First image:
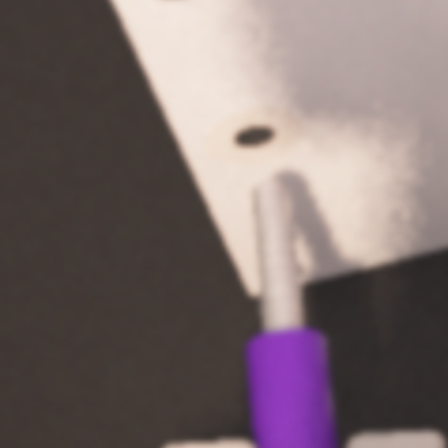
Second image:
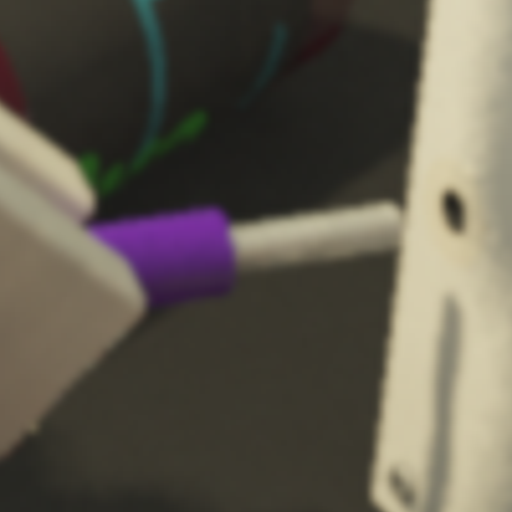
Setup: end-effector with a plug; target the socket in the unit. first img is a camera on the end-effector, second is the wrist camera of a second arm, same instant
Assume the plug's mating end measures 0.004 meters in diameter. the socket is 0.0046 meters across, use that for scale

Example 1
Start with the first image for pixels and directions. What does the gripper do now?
Swing the plug's back end 5° right, pivoting on its leading end. Move the plug 0.6 mm left. Then guide it straight in.
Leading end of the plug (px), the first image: x=270, y=186
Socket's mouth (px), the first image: x=254, y=136
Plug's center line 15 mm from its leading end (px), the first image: x=283, y=317
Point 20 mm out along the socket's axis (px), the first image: x=288, y=303
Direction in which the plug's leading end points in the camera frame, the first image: [-0.18, -0.87, 0.46]
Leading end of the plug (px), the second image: x=397, y=225
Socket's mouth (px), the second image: x=454, y=211
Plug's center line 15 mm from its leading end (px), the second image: x=249, y=248
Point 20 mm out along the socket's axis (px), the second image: x=266, y=251
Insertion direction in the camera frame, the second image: [0.88, -0.21, 0.42]
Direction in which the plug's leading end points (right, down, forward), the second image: [0.92, -0.16, 0.36]
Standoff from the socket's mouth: 6.5 mm
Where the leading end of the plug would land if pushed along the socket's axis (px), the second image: x=457, y=212
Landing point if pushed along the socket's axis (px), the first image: x=259, y=134

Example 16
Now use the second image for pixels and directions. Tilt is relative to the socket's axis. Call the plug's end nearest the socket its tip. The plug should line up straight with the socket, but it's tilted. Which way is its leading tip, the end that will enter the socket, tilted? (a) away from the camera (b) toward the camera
b

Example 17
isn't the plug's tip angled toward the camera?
yes
